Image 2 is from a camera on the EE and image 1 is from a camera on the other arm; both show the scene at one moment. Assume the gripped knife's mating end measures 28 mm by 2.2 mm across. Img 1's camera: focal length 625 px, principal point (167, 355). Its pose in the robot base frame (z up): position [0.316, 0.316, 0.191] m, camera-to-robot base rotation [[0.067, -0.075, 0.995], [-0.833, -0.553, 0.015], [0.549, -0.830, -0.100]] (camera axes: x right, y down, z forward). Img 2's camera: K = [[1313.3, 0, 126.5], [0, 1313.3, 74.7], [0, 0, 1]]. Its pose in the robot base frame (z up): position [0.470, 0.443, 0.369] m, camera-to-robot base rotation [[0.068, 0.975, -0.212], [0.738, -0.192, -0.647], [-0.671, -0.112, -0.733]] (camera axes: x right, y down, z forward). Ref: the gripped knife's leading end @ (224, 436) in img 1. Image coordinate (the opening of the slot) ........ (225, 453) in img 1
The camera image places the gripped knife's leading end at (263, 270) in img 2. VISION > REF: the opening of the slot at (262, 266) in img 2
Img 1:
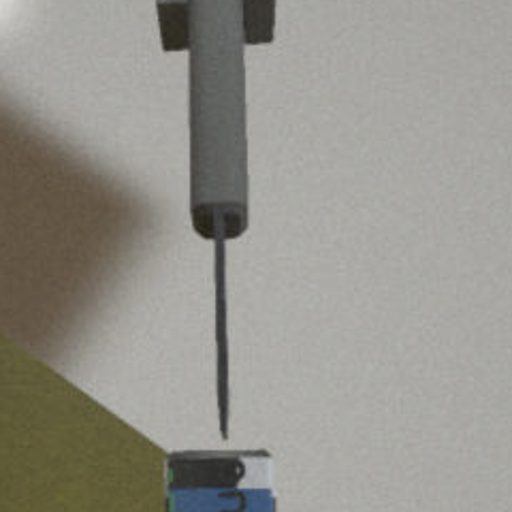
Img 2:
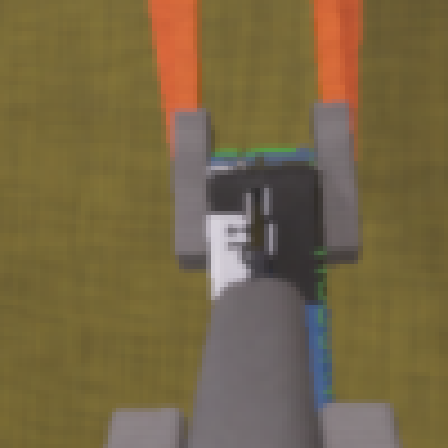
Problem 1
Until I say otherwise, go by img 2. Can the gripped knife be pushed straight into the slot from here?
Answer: Yes. It's lined up and straight, so guide it straight in.

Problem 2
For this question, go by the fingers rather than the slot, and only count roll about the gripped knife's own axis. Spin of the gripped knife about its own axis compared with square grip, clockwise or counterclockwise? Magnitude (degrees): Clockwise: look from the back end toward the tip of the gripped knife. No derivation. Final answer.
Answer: 0°
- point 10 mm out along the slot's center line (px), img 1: (224, 408)
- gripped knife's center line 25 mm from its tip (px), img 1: (222, 328)
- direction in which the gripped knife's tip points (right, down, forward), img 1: [0.00, 0.98, -0.19]
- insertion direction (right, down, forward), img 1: [0.01, 0.98, -0.19]
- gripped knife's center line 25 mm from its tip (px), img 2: (262, 302)
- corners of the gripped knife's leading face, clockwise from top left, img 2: (256, 198), (262, 198), (270, 342), (264, 342)
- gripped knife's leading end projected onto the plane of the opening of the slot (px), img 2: (263, 266)
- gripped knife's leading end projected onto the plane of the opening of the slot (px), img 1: (224, 453)
